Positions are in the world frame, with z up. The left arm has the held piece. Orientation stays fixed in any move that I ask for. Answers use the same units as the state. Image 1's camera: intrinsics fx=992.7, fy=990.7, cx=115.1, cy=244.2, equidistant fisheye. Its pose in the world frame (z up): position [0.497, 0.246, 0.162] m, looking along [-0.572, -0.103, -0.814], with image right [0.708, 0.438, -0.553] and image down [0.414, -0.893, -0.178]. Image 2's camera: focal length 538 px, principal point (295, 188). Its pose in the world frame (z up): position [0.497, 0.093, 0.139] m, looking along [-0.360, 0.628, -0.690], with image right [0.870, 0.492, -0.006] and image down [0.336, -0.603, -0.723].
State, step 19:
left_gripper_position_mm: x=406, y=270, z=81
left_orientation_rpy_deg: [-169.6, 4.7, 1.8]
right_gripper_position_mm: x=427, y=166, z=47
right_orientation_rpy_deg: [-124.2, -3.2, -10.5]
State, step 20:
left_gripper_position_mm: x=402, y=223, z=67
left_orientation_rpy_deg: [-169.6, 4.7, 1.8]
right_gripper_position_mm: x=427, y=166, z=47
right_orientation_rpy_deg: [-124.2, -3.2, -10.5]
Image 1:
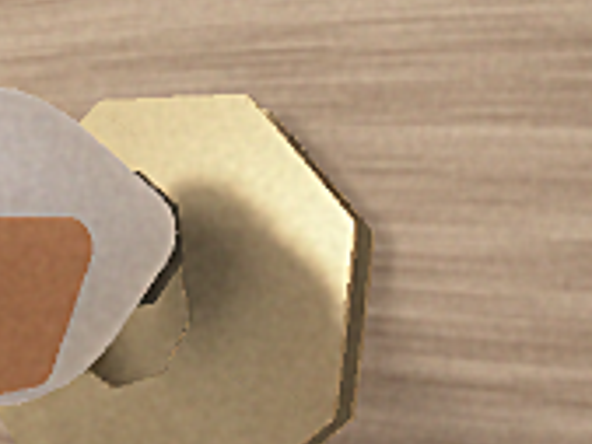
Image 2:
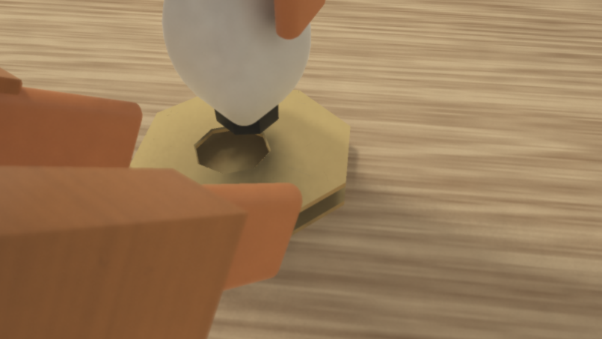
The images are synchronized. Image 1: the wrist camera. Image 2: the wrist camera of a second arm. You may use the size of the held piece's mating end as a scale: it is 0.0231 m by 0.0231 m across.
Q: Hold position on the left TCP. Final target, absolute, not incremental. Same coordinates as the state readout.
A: x=402, y=223, z=67

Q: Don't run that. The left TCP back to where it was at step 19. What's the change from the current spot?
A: x=4, y=47, z=14
